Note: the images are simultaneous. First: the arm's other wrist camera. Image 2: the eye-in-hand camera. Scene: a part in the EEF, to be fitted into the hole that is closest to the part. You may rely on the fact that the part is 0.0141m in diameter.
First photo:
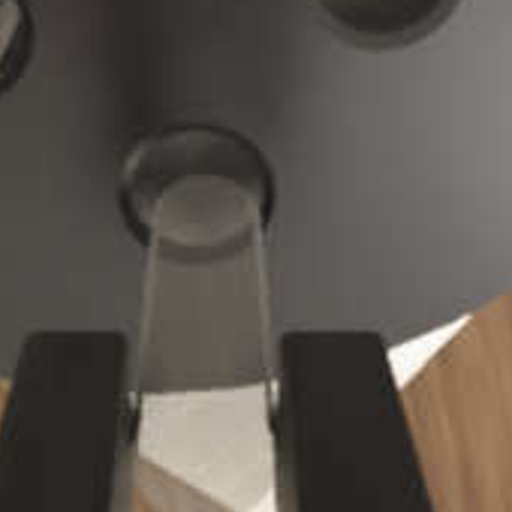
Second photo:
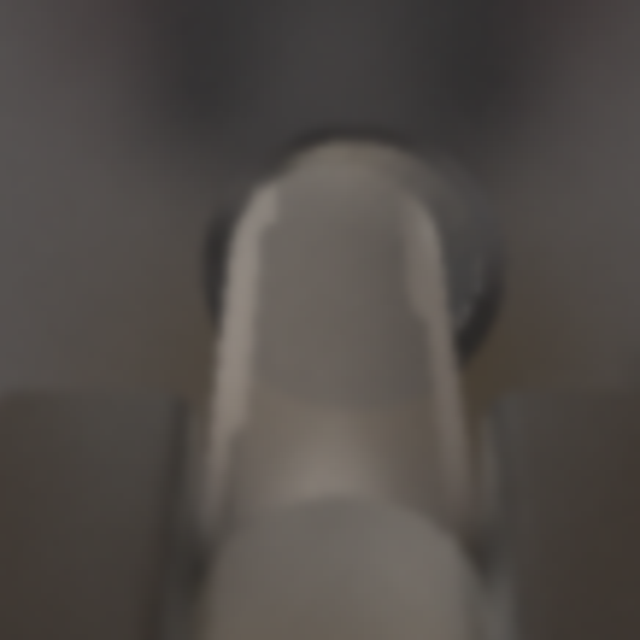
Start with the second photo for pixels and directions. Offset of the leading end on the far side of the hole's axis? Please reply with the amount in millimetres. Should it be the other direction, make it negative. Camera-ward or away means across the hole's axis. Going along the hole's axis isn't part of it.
-2.0
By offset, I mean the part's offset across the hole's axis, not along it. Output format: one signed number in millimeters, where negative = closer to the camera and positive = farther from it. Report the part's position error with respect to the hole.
-2.0
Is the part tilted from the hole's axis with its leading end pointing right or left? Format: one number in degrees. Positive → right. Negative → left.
0
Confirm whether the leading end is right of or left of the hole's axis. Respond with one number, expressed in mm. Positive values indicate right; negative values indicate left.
-1.3
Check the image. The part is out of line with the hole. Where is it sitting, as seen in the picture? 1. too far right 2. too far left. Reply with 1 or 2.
2
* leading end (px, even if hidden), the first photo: (206, 219)
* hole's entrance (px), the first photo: (196, 195)
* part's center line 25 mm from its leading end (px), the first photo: (205, 320)
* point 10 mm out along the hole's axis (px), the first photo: (196, 230)
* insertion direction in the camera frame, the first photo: [0.00, -0.40, 0.92]
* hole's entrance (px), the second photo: (354, 270)
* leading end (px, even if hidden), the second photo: (335, 258)
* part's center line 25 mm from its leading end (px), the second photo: (337, 411)
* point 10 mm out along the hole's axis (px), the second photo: (355, 325)
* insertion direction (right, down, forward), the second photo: [0.00, -0.26, 0.96]
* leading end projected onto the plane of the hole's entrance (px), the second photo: (335, 242)
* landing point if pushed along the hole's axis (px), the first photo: (206, 209)
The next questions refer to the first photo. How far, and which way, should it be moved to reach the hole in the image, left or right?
1.3 mm left
